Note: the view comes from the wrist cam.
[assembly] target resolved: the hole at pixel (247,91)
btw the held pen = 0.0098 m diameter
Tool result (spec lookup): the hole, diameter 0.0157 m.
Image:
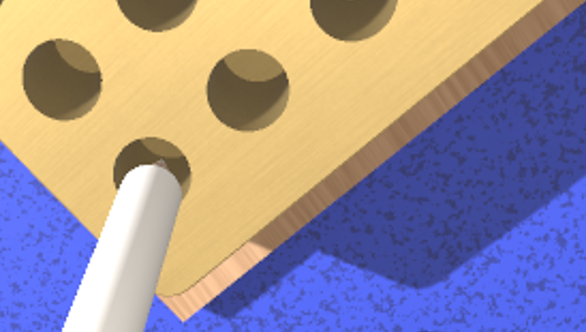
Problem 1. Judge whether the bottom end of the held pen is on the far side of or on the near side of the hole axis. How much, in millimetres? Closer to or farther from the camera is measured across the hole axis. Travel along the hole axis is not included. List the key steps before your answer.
Leading end at [161, 162], hole at [247, 91]
Gap along the axis ≈ 37.0 mm
Pushed straight in, it lands at [185, 95]
Its miss has a component of 21.2 px to the far side
Scale that way ≈ 5.26 px/mm
Offset = 21.2 / 5.26 = 4.0 mm
Answer: Far side, 4.0 mm
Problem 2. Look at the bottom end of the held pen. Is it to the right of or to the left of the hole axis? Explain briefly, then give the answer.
Leading end at [161, 162], hole at [247, 91]
Gap along the axis ≈ 37.0 mm
Pushed straight in, it lands at [185, 95]
Its miss has a component of 59.3 px left
Scale that way ≈ 5.27 px/mm
Offset = 59.3 / 5.27 = 11.3 mm
Answer: Left
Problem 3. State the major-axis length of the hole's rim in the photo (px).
83 px
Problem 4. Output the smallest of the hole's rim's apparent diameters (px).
82 px
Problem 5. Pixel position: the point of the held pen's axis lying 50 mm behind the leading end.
[117, 291]
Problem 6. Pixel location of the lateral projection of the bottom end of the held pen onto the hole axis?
[233, 158]
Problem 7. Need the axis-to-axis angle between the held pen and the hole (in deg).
0°
